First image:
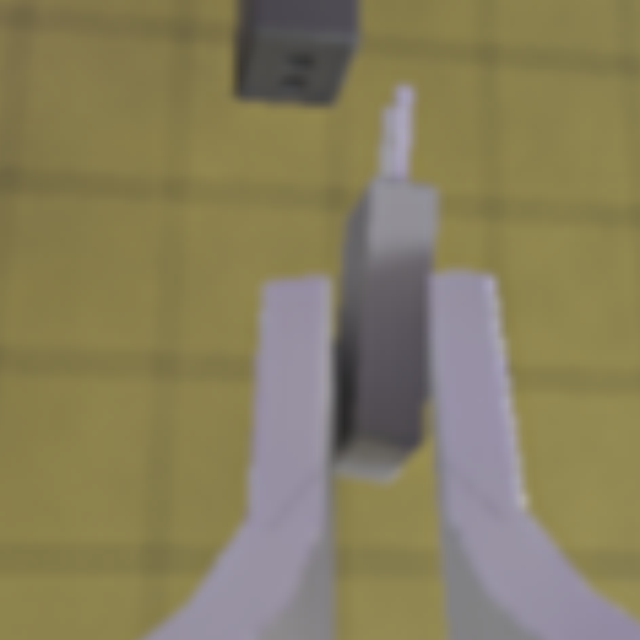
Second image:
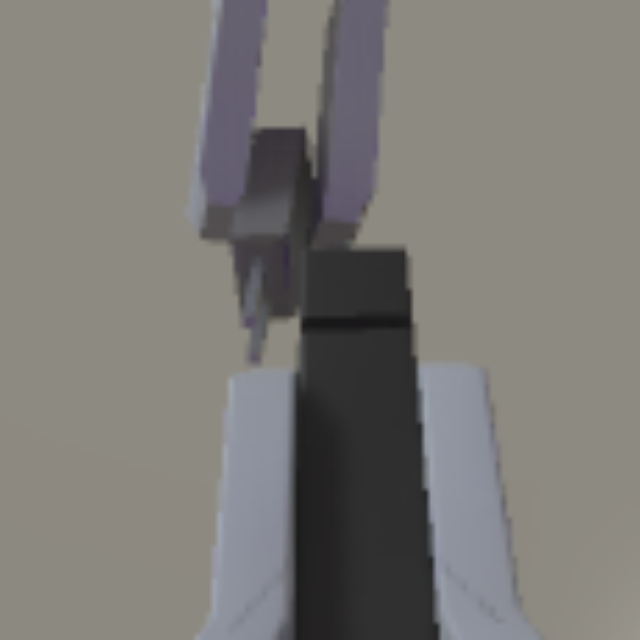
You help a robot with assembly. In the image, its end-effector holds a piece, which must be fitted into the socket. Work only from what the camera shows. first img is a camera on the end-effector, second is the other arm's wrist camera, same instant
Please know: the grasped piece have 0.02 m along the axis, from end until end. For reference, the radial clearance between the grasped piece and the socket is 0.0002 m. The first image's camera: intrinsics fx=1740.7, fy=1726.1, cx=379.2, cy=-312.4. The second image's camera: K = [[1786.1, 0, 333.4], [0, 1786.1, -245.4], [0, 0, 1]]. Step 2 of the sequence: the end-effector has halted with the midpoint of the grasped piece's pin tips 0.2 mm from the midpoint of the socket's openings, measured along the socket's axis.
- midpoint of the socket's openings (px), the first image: (294, 73)
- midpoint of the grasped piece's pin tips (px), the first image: (397, 100)
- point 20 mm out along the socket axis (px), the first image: (287, 449)
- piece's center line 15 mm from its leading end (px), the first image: (379, 363)
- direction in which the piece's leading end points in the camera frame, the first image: [0.07, -0.75, 0.66]
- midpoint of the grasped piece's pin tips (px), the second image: (251, 340)
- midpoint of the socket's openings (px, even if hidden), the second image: (355, 310)
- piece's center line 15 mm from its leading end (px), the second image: (278, 202)
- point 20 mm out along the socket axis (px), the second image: (350, 142)
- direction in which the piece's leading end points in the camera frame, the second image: [-0.08, 0.30, -0.95]
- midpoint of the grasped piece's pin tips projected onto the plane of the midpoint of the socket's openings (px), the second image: (251, 342)
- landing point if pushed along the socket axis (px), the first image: (397, 97)
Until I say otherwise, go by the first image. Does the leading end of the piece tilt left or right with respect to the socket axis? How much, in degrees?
right, 5°
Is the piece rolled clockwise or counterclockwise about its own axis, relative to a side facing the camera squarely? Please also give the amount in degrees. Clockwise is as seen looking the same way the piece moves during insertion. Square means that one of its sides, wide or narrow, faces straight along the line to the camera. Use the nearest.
Hard to tell from this view: probably between 21° clockwise and 23° counterclockwise. I'd look again from closer, or from another side.
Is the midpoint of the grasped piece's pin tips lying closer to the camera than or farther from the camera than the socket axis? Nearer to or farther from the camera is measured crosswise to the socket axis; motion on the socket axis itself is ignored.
farther
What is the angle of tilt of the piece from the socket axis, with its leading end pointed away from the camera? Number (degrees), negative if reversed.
2
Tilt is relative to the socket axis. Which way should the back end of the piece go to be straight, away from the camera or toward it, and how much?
Away from the camera, 2 degrees.
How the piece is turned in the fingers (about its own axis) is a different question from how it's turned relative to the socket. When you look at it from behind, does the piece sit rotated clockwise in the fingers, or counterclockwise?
clockwise
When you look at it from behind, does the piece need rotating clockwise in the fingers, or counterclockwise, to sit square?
counterclockwise
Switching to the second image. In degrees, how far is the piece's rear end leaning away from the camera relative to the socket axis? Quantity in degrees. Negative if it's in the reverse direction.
-1
